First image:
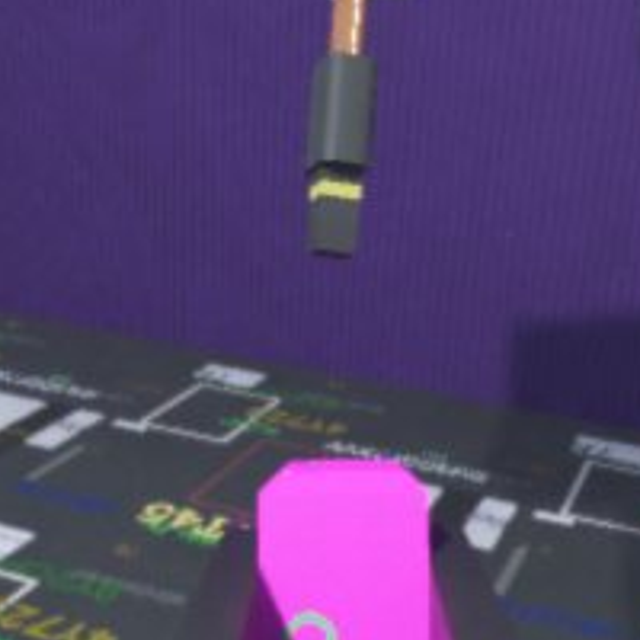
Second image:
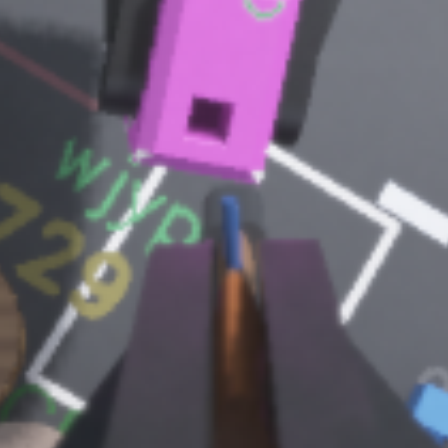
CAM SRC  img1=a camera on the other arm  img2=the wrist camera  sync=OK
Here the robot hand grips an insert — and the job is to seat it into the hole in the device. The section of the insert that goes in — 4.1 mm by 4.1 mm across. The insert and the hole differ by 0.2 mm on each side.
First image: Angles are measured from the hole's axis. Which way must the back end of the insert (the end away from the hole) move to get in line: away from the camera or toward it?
Toward it
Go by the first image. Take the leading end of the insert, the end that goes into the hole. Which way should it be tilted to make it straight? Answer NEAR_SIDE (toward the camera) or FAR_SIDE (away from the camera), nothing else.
FAR_SIDE
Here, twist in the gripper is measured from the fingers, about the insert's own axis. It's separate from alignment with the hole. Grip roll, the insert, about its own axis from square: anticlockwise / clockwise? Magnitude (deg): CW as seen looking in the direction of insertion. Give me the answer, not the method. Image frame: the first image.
2° anticlockwise
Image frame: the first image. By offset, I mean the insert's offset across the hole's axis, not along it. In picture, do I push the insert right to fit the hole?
Yes
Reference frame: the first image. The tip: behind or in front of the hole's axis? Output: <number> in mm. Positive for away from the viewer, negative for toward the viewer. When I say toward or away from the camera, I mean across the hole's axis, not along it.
4
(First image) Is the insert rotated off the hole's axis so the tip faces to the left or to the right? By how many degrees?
6° left
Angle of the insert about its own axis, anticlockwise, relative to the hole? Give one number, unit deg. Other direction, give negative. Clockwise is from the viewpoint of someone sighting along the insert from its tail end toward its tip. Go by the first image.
16
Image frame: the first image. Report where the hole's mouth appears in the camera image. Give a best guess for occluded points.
(343, 463)
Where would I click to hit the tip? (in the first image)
(330, 254)
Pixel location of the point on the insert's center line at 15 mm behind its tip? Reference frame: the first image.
(342, 108)
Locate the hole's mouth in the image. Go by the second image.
(209, 120)
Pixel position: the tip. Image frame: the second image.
(233, 204)
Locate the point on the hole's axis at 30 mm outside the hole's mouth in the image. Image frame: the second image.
(242, 188)
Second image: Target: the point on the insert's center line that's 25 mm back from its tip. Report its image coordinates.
(236, 292)
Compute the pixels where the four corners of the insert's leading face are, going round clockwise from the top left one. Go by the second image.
(210, 184), (253, 181), (257, 223), (213, 226)
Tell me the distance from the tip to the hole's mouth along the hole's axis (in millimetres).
21
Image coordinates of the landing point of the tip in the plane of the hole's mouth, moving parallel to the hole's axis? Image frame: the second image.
(211, 155)
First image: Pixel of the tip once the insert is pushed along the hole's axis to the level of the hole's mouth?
(333, 461)
